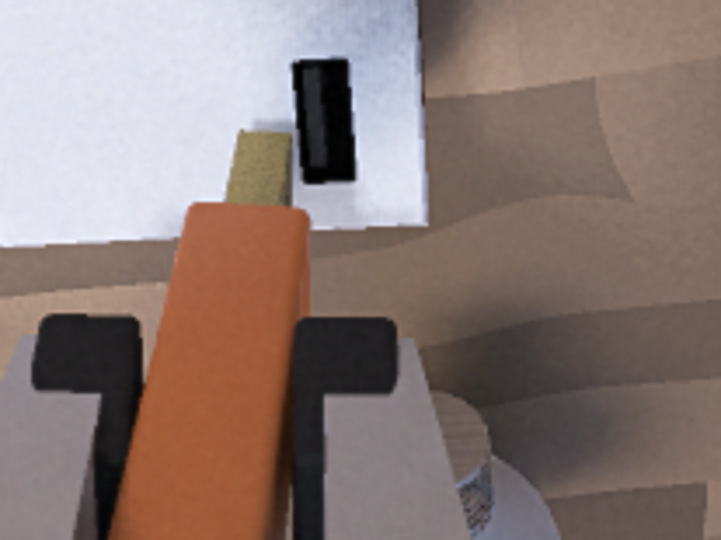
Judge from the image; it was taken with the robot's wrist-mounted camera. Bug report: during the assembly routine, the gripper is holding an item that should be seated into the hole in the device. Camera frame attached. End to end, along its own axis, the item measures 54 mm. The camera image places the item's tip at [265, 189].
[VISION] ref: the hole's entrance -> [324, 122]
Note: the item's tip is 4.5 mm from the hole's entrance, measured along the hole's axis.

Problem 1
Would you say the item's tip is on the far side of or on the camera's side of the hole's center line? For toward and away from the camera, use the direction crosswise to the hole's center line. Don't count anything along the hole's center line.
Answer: Far side
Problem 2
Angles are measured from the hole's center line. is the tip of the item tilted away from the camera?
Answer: no
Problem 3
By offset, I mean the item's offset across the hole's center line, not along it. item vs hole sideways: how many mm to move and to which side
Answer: 4.8 mm, right
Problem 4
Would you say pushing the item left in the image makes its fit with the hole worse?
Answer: Yes
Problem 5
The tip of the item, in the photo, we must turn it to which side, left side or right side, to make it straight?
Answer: left
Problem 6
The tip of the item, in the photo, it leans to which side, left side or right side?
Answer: right
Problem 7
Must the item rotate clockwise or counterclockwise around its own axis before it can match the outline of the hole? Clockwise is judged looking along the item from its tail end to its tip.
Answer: Counterclockwise
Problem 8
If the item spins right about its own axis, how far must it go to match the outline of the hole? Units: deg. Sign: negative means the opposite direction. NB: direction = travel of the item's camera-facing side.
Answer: -5
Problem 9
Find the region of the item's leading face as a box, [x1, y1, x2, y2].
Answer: [238, 127, 293, 248]
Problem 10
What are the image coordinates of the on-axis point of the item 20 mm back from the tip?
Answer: [237, 345]
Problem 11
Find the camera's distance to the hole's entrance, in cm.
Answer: 15.7 cm
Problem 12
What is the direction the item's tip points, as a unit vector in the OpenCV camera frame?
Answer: [0.09, -0.51, 0.85]
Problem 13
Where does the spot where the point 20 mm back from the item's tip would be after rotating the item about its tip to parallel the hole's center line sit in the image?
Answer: [256, 338]
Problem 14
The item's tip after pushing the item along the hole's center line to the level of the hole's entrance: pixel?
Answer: [267, 160]
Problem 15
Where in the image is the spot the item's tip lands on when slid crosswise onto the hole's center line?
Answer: [324, 150]
